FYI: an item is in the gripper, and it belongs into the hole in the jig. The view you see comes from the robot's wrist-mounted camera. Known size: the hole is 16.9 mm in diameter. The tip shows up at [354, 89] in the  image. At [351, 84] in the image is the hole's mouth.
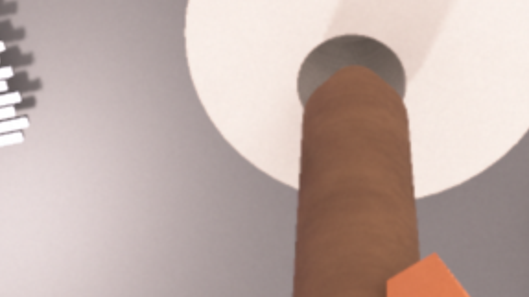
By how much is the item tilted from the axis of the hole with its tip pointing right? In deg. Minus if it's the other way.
1.5

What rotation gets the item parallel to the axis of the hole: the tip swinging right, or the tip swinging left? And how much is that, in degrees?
1.5 deg left

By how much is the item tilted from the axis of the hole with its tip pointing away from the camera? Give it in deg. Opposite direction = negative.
-1.3

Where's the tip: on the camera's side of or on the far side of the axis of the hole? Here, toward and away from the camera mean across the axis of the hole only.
far side

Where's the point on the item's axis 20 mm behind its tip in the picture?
[355, 161]

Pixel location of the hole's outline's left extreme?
[296, 88]

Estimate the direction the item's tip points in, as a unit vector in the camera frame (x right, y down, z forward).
[0.03, -0.31, 0.95]

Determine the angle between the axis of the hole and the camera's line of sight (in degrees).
27.6

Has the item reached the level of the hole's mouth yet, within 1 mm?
yes

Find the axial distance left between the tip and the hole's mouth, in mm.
0.3

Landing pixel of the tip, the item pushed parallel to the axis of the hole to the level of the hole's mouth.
[354, 88]
